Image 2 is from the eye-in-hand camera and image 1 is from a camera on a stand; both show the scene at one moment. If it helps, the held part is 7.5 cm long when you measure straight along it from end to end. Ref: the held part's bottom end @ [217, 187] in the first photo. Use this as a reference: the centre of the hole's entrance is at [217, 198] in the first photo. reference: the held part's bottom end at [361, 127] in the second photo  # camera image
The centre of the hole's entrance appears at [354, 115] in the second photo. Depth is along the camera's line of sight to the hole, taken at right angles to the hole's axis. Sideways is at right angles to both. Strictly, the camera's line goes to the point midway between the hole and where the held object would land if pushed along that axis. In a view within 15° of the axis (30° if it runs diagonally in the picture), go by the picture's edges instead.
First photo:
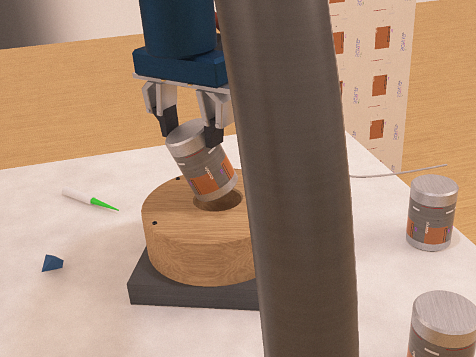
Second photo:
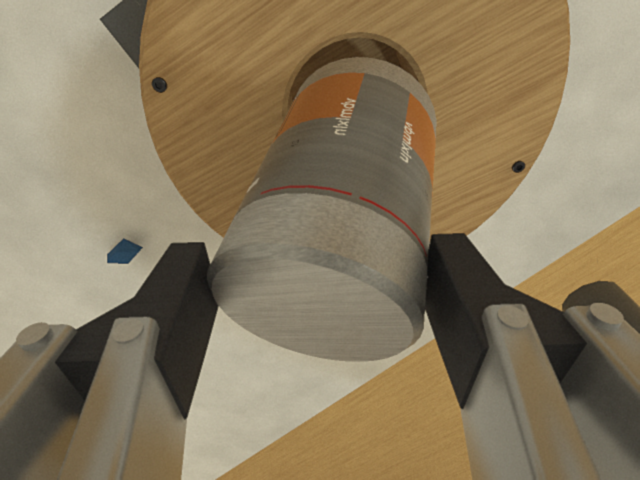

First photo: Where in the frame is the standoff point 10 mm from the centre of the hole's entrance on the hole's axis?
[217, 190]
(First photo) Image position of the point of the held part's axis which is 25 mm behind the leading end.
[207, 169]
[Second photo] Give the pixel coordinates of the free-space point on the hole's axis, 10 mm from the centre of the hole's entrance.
[357, 124]
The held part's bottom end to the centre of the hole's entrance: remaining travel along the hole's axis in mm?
13.5 mm
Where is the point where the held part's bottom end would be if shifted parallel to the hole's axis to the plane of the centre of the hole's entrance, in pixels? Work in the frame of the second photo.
[357, 114]
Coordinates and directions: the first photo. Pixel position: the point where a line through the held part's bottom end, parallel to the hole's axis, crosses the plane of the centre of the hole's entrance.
[218, 198]
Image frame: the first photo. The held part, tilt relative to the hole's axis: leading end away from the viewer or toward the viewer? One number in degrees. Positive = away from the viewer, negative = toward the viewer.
+1
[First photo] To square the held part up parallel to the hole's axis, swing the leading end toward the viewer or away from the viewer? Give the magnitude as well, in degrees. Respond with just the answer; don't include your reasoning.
toward, 1°
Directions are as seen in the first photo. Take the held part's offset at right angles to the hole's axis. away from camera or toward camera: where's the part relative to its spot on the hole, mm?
toward camera, 0.7 mm
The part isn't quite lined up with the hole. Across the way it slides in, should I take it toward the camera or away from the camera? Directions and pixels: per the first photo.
away
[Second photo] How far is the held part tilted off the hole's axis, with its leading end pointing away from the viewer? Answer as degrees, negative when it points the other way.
-9
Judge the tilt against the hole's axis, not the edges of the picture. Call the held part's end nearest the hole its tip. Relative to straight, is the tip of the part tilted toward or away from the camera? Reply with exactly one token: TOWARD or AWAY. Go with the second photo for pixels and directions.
TOWARD
